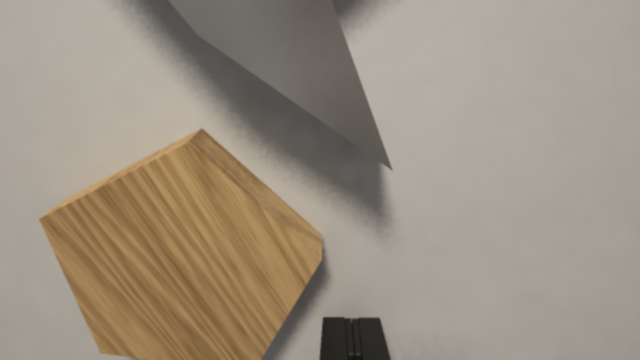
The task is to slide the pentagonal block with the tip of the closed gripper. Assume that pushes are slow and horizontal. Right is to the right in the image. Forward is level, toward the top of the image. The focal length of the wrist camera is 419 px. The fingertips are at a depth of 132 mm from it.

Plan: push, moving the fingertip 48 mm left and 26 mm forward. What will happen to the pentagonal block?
It slides along with almost no turn.
